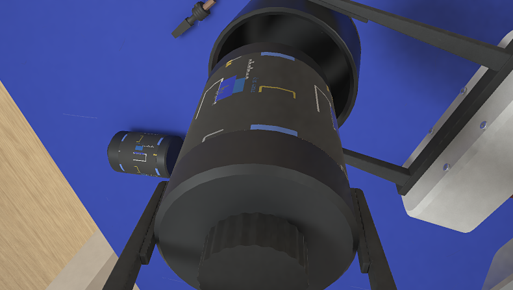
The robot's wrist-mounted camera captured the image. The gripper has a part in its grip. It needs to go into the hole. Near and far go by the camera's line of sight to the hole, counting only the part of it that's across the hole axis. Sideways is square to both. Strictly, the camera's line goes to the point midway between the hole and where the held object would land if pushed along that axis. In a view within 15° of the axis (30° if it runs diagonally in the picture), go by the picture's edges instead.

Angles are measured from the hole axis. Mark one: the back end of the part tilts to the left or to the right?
right

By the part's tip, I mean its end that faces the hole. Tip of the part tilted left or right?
Left

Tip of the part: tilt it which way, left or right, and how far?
10° to the right

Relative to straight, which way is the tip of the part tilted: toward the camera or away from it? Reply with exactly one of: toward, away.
away

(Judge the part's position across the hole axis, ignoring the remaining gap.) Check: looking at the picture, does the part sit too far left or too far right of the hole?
Too far left

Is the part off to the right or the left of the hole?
It's off to the left.

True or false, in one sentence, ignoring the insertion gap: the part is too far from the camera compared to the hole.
True, it is too far from the camera.

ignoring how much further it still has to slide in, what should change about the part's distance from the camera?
make it closer
